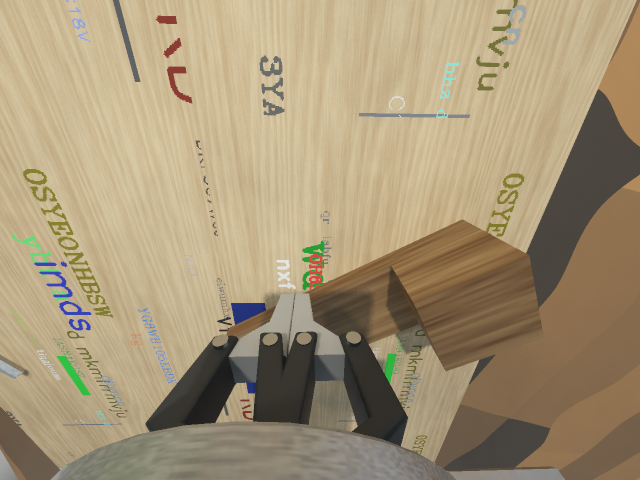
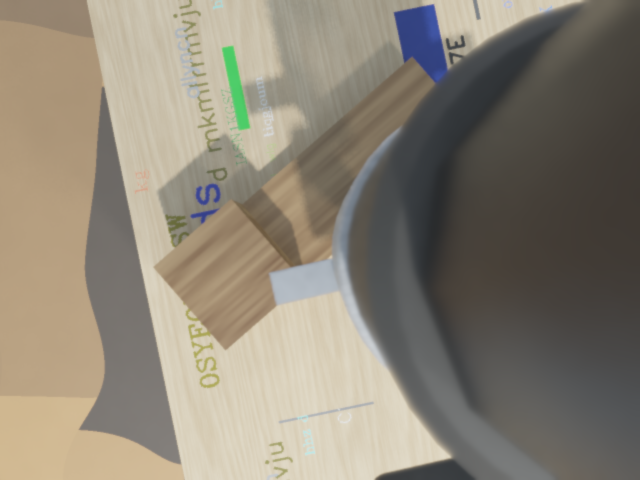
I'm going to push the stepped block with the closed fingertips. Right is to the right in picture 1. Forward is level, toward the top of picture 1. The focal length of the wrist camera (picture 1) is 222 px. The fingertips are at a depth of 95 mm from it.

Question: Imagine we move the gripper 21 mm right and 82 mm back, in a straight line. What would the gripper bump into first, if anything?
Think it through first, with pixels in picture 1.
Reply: Path of the gripper's tip: [295, 304] to [339, 416]
Height above the table: 36 mm to 36 mm
Nothing is in the way.
Answer: Nothing

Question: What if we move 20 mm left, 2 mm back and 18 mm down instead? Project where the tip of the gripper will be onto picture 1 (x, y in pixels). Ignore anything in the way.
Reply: [258, 284]

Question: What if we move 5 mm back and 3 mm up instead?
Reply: [295, 319]

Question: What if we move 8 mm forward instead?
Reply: [295, 290]

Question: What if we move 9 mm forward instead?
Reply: [294, 287]

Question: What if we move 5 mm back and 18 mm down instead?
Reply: [299, 287]

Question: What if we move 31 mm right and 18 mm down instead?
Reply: [360, 279]
